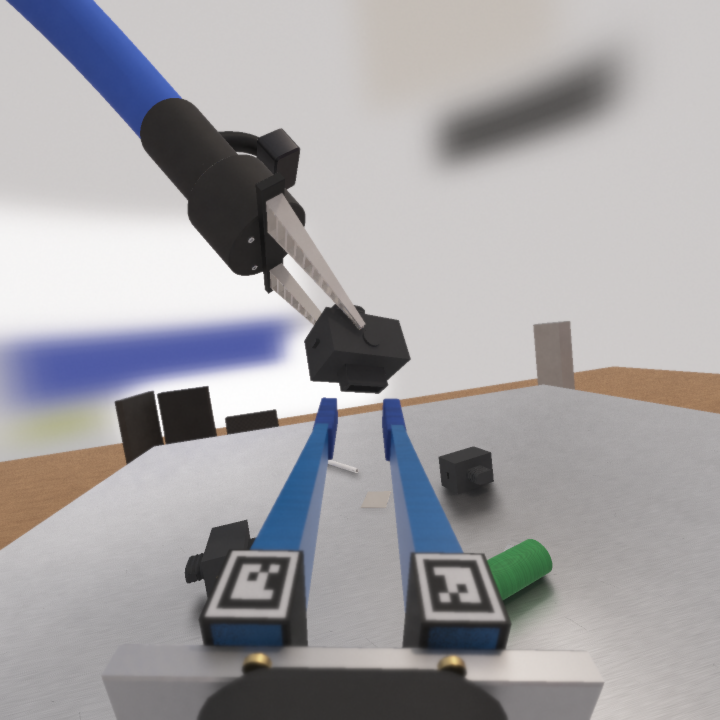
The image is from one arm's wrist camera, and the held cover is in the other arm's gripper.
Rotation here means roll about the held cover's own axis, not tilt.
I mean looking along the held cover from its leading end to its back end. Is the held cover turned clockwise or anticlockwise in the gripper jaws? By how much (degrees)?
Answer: 19° clockwise

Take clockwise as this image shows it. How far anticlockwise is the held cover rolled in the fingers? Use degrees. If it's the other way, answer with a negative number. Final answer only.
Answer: -19
